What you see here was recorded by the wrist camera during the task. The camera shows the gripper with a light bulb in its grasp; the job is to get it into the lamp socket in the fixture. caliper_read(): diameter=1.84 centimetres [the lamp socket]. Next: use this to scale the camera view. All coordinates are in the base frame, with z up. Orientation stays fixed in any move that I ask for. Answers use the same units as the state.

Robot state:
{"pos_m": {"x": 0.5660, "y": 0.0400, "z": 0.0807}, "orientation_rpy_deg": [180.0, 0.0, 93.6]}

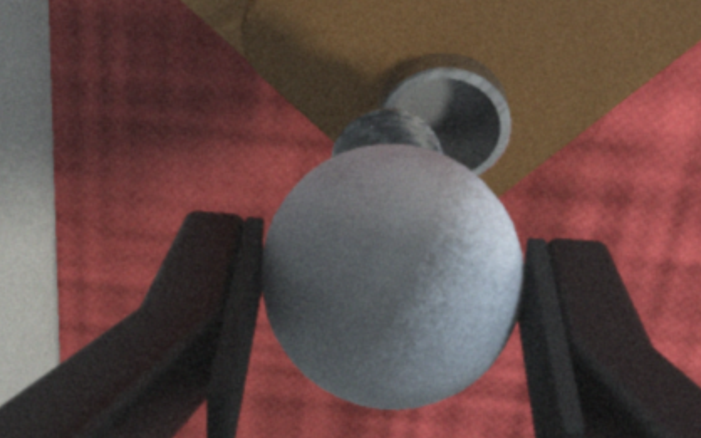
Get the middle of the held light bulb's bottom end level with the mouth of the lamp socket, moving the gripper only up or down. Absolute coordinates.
{"x": 0.5660, "y": 0.0400, "z": 0.0635}
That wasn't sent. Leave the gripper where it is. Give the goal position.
{"x": 0.5660, "y": 0.0400, "z": 0.0807}
